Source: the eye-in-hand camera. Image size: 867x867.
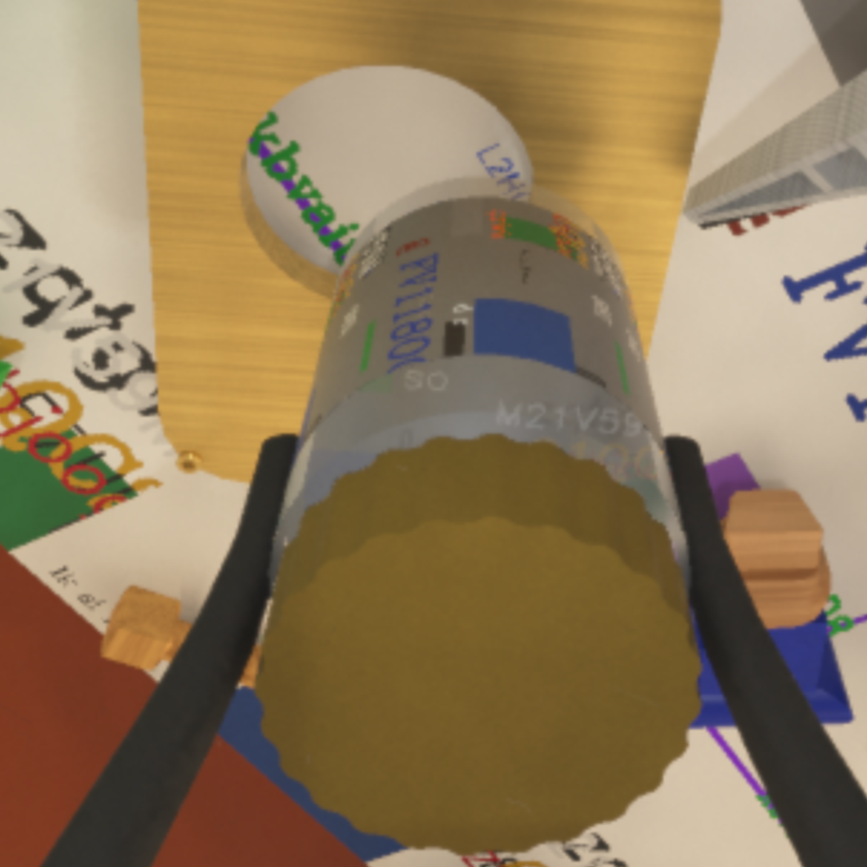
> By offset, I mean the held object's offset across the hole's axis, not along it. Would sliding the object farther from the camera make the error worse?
Yes
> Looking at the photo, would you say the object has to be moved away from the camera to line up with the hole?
No
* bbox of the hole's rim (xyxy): [240, 65, 535, 310]
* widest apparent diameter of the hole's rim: 295 px
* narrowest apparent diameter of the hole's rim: 243 px
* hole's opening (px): [387, 195]
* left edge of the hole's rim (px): [239, 187]
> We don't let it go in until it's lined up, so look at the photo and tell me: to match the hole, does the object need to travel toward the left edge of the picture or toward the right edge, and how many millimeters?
Toward the left edge, 16.1 mm
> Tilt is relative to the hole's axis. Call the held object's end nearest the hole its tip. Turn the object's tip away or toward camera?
toward
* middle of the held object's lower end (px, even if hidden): [482, 303]
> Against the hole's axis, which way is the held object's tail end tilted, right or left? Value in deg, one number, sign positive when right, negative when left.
-1
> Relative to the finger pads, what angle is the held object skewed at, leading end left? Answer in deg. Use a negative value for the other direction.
0
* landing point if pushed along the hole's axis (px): [482, 229]
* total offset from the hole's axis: 17.1 mm
